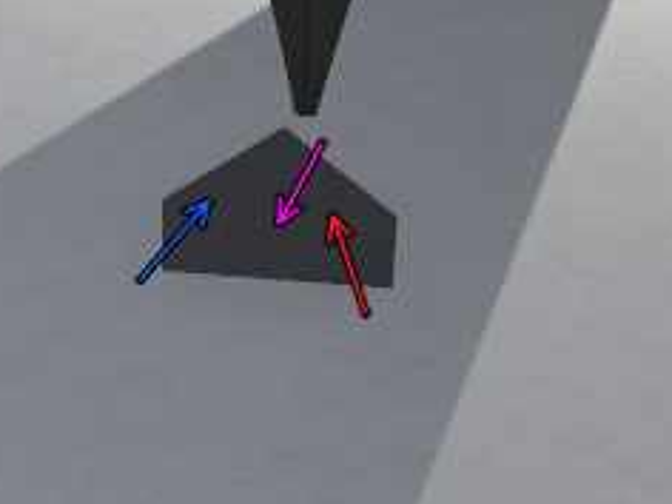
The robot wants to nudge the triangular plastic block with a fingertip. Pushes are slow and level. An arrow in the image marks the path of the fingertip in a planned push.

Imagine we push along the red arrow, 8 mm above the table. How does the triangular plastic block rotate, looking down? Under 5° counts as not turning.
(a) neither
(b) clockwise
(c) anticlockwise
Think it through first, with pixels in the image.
The push goes from (365, 313) to (332, 217).
In the image, it goes mostly up.
The center of mass is at (279, 214). Projected to the push's height, it's at (278, 226).
The push's line passes right of the center of mass.
Pushing up, right of the center of mass, turns it counterclockwise.
Answer: c
